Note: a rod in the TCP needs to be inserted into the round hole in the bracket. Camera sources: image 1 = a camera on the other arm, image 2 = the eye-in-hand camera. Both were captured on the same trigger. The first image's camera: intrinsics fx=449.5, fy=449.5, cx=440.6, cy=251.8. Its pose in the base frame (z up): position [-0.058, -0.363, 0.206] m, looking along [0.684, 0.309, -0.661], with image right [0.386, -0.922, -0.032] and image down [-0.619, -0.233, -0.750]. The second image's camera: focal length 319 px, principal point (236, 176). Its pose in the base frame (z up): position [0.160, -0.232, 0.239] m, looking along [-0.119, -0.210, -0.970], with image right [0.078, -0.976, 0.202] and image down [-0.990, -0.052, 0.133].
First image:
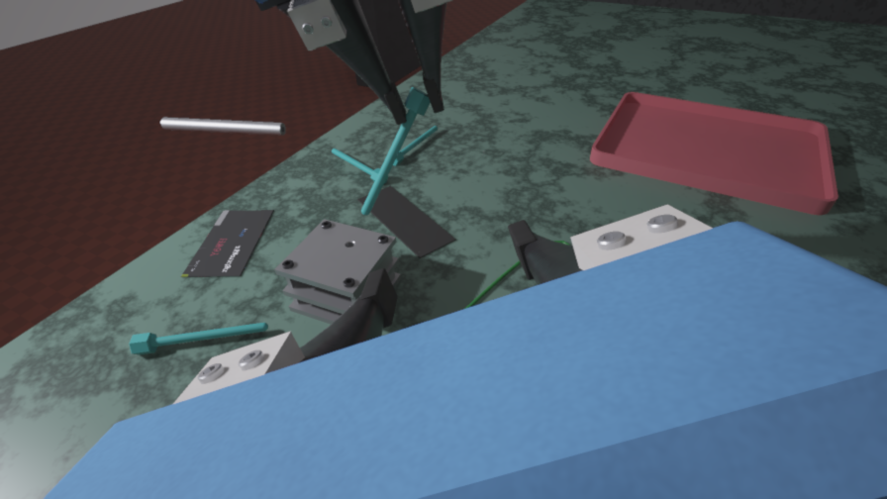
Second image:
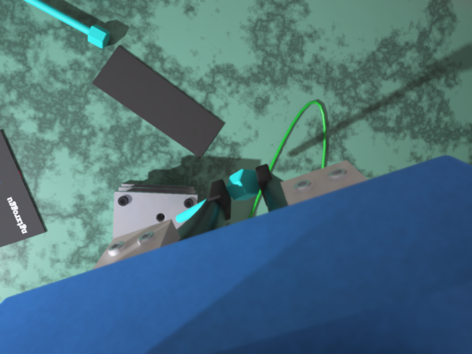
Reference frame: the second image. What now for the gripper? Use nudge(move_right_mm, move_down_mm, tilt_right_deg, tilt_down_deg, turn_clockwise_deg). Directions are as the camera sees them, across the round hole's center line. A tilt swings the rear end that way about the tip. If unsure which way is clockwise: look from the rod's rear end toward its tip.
nudge(-10.7, 4.0, -22, 24, 0)
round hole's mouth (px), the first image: (350, 244)
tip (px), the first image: (364, 214)
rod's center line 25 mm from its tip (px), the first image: (382, 175)
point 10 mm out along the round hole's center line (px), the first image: (347, 231)
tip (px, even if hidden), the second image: (178, 219)
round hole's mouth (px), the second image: (160, 217)
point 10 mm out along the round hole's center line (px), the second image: (160, 221)
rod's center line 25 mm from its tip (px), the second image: (197, 209)
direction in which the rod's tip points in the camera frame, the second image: [-0.54, 0.31, 0.78]
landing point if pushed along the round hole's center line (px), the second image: (177, 210)
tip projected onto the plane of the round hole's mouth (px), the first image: (369, 243)
